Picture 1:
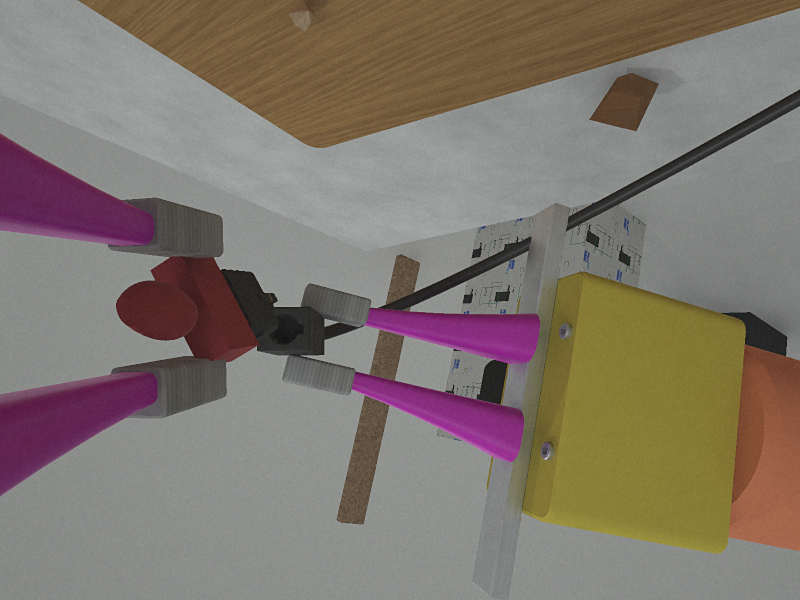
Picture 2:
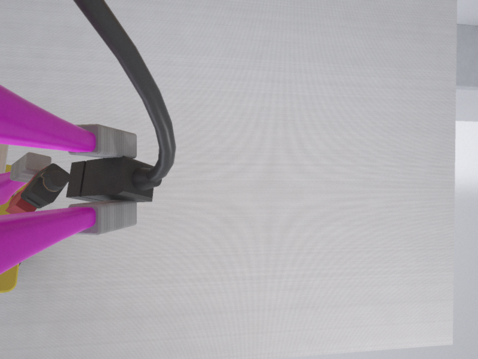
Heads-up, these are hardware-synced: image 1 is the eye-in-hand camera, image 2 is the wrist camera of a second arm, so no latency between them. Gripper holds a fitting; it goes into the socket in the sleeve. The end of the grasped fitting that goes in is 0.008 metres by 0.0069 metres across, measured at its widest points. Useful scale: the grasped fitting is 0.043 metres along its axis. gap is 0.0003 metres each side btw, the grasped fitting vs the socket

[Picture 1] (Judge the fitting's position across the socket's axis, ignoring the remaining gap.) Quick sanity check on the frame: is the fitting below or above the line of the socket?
Above

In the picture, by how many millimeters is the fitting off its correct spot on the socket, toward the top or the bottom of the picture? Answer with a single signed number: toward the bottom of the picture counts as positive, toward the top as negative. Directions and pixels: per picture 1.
-3.0 mm

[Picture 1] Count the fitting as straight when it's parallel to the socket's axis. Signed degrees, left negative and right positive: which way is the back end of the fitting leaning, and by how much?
-11°

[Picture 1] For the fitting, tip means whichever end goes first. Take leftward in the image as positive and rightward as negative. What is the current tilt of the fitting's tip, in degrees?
-11°

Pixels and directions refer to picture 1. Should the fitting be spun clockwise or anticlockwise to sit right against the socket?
clockwise

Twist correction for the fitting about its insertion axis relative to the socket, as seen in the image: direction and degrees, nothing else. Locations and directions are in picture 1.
clockwise 28°

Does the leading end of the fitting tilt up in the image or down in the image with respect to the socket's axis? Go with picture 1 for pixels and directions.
Up
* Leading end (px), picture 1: (261, 307)
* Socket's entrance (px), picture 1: (283, 328)
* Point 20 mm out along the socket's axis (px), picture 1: (262, 319)
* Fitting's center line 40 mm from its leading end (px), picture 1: (141, 310)
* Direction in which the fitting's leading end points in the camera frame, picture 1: [0.21, 0.00, 0.98]
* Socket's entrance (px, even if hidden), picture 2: (86, 184)
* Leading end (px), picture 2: (58, 179)
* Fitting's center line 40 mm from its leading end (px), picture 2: (17, 202)
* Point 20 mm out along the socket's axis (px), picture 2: (49, 187)
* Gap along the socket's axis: 17.2 mm
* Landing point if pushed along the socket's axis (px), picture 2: (90, 175)
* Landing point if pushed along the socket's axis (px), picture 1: (280, 316)

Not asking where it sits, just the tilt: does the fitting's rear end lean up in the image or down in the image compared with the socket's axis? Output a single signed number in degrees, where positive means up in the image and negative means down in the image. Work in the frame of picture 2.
-11

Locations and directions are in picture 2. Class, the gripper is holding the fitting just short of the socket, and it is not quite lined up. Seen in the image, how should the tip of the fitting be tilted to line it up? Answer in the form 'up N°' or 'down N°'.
down 11°
